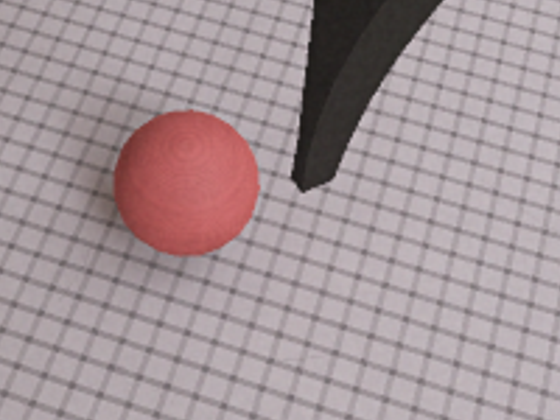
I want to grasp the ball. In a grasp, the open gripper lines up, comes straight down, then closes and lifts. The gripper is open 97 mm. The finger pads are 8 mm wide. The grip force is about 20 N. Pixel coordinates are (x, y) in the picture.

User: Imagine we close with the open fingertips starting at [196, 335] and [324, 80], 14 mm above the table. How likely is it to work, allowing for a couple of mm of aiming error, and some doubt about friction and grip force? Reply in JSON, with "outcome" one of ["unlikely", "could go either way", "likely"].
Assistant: {"outcome": "unlikely"}
